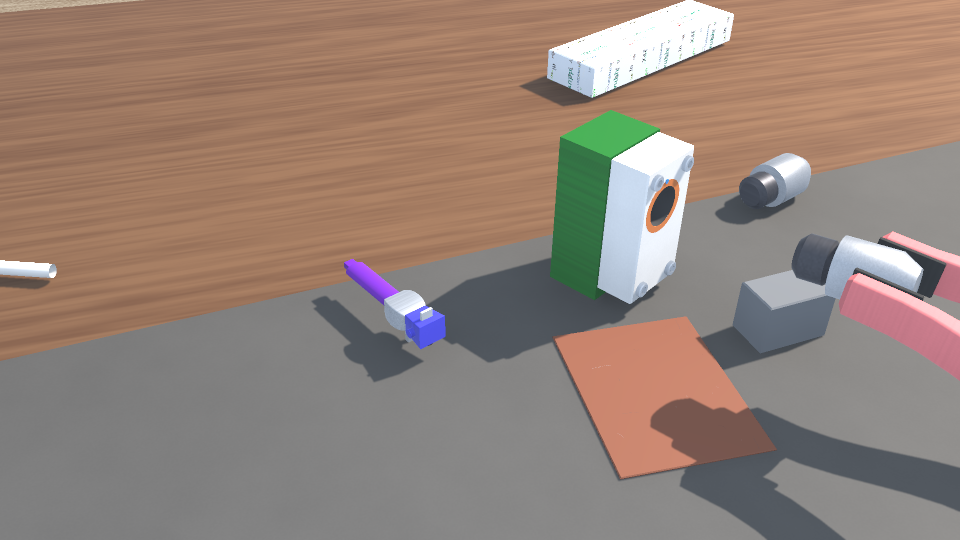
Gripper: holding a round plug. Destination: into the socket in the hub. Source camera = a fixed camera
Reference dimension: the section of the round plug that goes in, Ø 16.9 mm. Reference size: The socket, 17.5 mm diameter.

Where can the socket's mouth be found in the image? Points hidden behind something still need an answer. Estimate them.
(662, 206)

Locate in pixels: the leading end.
(797, 253)

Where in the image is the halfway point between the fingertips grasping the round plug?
(861, 269)

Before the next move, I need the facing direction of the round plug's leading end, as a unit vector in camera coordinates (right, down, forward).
[-0.81, -0.30, 0.50]

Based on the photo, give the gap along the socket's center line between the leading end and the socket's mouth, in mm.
58.8 mm

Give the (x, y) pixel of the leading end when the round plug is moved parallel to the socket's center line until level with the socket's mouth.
(661, 195)

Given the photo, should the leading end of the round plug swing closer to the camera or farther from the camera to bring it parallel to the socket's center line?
Farther

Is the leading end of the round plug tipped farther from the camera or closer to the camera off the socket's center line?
Closer

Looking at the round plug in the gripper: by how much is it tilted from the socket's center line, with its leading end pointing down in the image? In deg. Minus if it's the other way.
7

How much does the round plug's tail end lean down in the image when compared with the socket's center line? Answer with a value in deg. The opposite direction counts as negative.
-7

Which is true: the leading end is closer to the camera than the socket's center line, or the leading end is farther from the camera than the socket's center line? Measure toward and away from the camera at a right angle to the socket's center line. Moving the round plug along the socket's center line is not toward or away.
Closer

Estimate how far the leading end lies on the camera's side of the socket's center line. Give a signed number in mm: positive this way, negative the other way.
5.8
